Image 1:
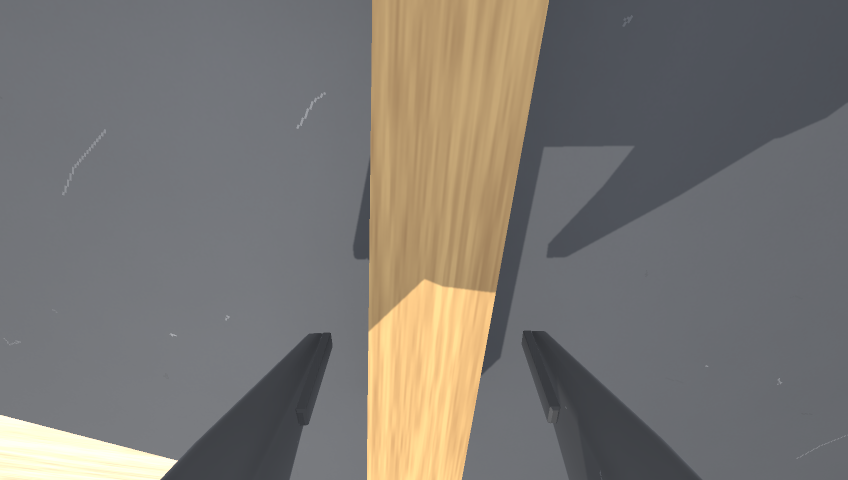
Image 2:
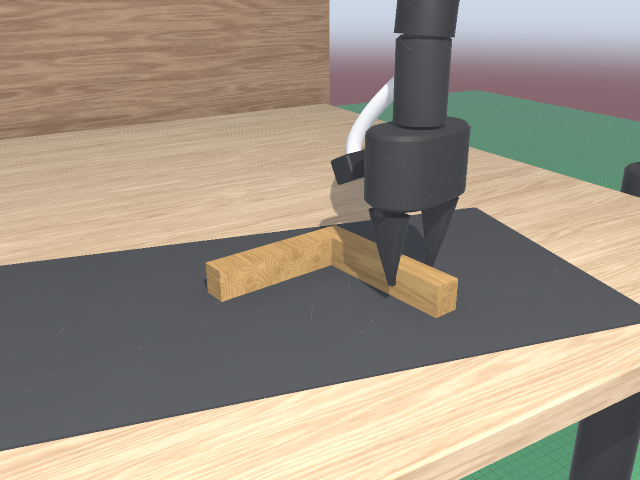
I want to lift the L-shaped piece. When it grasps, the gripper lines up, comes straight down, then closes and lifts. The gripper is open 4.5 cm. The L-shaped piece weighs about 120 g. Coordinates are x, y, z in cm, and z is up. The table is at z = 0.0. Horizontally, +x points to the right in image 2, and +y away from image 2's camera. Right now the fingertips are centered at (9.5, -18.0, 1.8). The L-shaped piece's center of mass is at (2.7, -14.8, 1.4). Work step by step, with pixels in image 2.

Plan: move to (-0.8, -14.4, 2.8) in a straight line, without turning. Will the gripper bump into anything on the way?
Path of the gripper's tip: (410, 276) to (294, 250)
Height above the table: 1.8 cm to 2.8 cm
After 2.1 cm, a finger hits the L-shaped piece at (403, 254).
Answer: Yes.
